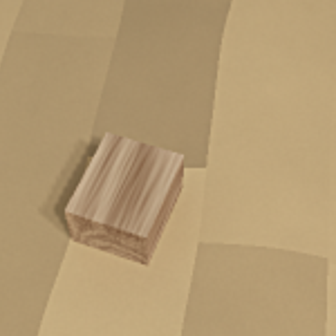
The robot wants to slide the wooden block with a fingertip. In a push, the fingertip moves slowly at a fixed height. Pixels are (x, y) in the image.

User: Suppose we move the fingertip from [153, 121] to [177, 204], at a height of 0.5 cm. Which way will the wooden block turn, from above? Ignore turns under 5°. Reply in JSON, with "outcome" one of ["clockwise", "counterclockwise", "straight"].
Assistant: {"outcome": "clockwise"}
